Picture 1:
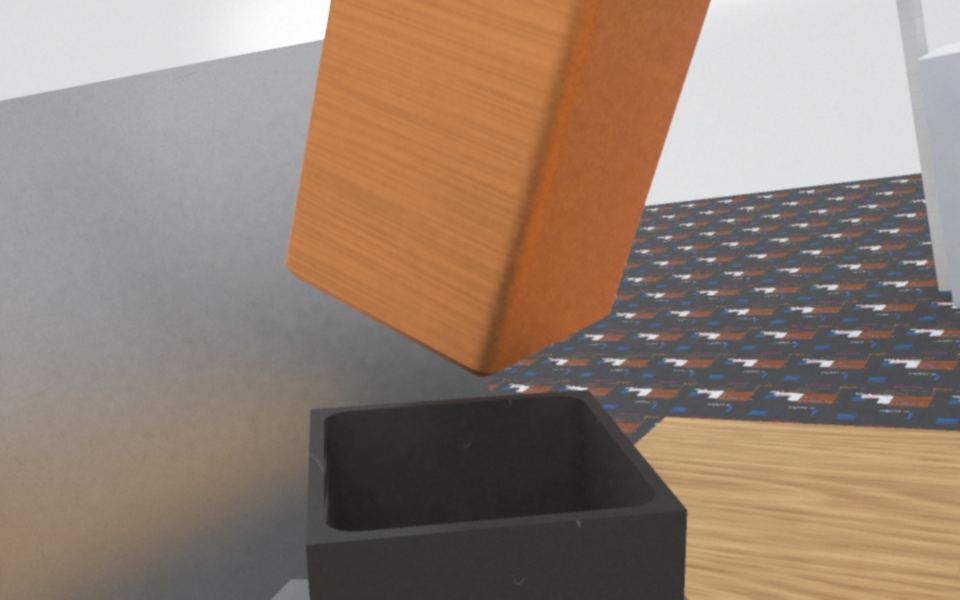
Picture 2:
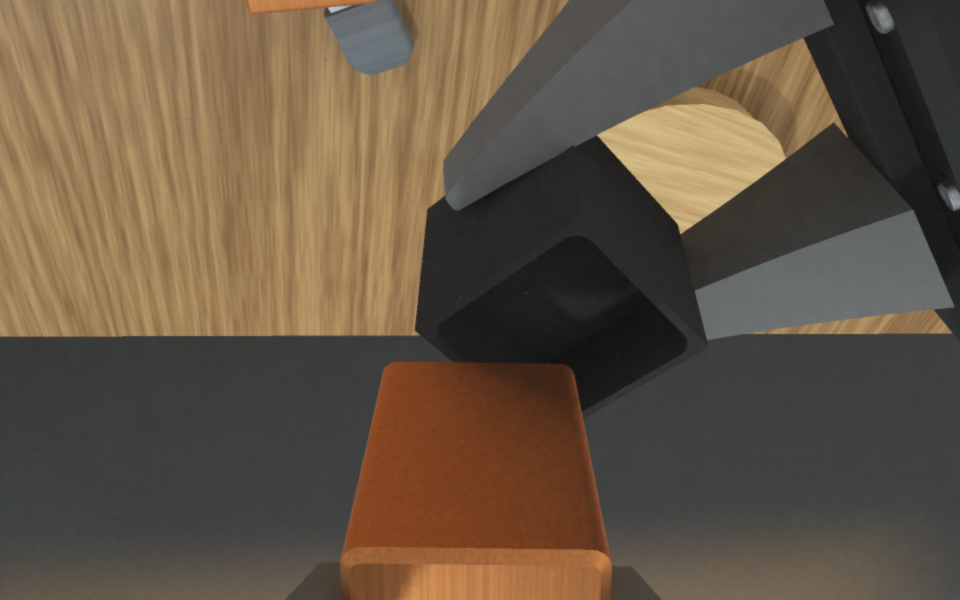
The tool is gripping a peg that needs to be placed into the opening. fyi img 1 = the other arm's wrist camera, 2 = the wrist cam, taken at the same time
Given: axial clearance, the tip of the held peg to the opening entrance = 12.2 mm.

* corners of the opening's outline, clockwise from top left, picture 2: [428, 331], [579, 228], [695, 346], [548, 431]

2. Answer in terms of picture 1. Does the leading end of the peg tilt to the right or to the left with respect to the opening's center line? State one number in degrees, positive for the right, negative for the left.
-14.3

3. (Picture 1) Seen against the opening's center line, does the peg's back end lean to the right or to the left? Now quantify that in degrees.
right, 14.3 degrees
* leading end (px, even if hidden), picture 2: [477, 443]
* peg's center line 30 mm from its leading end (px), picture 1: [516, 39]
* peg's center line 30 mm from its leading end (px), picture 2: [476, 562]

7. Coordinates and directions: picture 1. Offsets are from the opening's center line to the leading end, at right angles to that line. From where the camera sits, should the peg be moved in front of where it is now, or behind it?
in front

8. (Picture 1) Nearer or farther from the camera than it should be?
farther

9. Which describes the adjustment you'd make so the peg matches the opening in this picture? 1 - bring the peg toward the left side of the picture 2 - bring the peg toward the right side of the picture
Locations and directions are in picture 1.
2

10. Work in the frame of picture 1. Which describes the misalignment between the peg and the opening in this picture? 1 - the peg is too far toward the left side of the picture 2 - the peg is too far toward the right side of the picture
1
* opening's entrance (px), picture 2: [562, 338]
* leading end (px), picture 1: [452, 297]

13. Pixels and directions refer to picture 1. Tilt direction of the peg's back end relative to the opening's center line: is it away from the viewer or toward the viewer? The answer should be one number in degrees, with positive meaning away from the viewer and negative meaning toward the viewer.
-10.6
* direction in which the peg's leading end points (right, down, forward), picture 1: [-0.23, 0.89, 0.39]
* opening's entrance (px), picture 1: [473, 452]
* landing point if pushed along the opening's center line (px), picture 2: [479, 388]
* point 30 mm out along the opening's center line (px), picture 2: [573, 486]
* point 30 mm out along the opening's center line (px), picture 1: [466, 155]
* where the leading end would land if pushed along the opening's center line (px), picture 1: [454, 396]

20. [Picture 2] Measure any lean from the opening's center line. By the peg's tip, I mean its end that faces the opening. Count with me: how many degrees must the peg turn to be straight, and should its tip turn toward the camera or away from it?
17.7 degrees, toward the camera.
